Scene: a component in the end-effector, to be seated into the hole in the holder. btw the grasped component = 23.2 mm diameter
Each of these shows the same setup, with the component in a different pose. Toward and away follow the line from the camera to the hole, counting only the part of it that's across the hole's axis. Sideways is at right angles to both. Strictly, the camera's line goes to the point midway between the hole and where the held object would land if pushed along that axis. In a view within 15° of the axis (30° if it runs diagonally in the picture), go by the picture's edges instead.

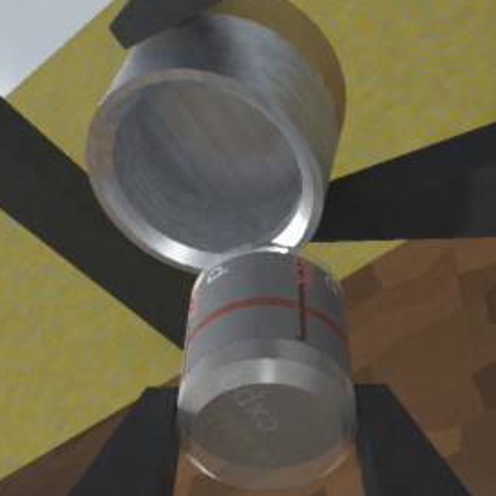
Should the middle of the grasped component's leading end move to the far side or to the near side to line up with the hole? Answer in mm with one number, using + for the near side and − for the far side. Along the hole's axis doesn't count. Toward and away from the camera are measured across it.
+7
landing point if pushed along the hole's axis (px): (281, 252)

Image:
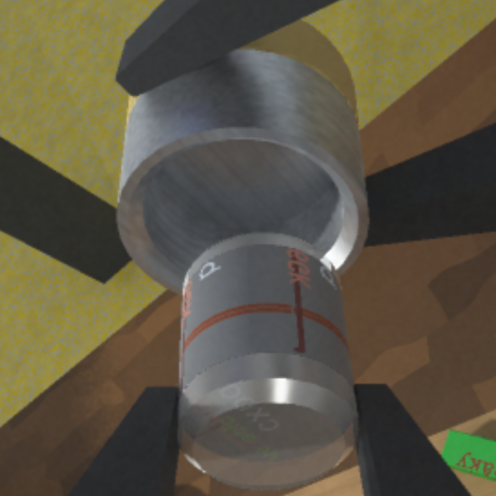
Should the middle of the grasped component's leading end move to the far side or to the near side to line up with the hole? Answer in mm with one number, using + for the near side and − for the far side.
+5
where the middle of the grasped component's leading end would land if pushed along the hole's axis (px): (261, 253)

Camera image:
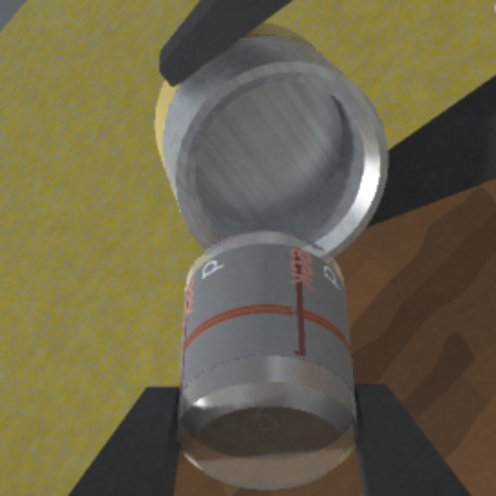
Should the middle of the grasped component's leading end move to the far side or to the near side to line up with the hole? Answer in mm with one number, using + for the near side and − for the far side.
+1
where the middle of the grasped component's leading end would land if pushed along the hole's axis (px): (234, 217)

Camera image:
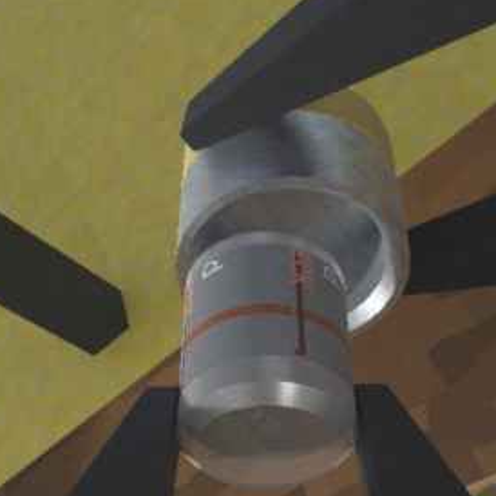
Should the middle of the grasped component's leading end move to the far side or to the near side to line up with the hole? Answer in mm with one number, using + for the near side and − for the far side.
-4
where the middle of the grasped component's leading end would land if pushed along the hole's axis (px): (265, 253)

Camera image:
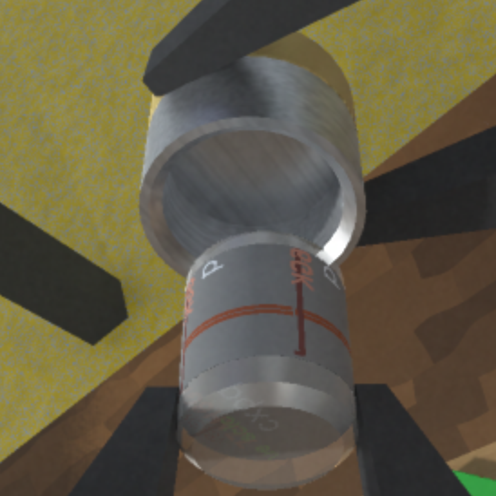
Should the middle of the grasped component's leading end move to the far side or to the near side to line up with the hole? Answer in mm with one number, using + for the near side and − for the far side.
-2
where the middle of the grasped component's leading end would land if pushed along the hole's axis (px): (264, 206)

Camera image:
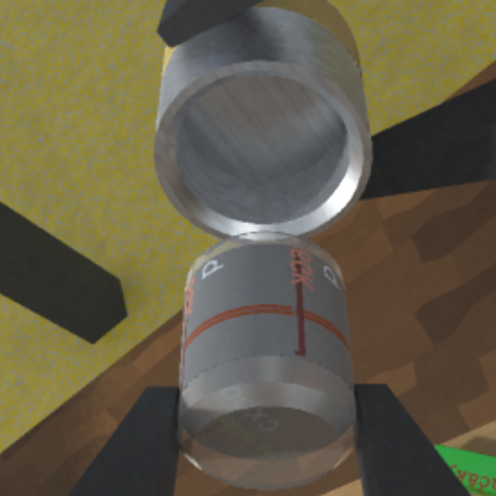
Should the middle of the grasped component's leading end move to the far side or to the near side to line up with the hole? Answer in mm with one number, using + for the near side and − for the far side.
0
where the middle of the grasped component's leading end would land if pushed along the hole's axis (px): (263, 163)

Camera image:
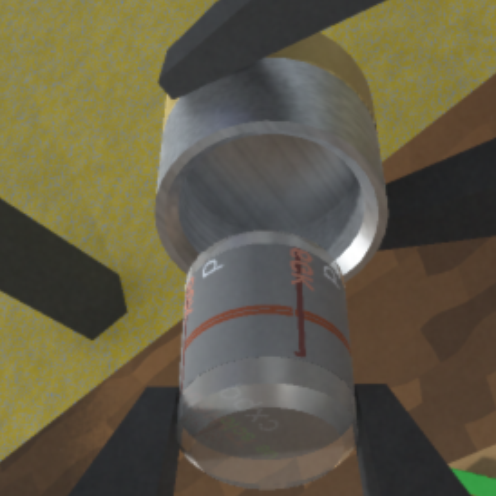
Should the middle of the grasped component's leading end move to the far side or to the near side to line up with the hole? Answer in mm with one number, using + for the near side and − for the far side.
-1
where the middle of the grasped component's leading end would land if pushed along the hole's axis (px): (264, 220)

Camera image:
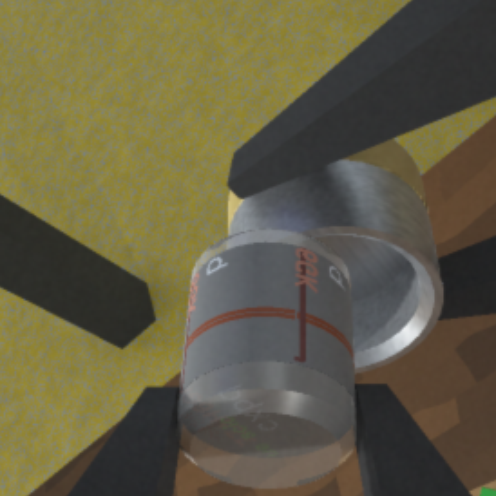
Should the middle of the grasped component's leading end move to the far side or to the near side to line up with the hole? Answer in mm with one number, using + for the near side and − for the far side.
-17
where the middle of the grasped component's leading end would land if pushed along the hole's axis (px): (270, 239)
